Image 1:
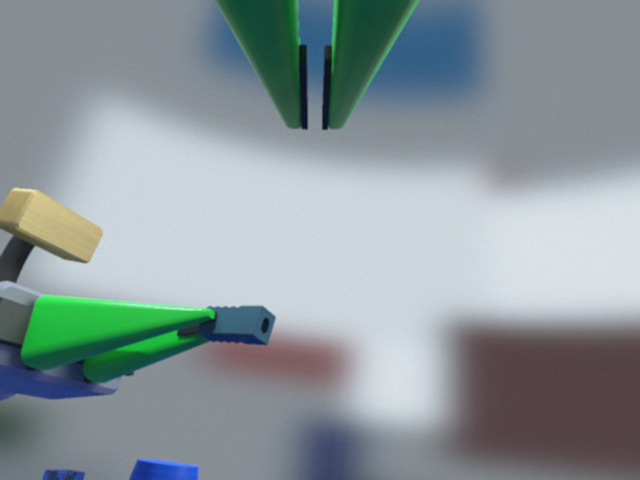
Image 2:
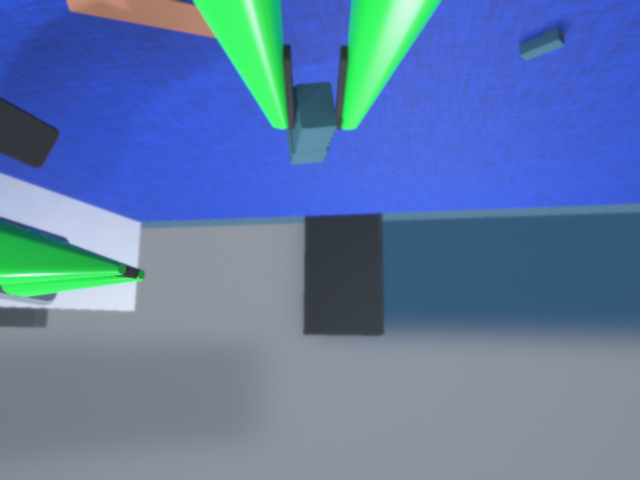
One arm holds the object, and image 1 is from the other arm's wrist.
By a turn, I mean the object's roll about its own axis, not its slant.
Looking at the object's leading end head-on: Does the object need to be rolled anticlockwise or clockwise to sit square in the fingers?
Anticlockwise
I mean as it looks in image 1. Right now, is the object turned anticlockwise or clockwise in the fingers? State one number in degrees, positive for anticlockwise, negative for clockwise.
-8
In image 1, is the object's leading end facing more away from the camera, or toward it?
Toward
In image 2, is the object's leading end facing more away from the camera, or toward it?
Away
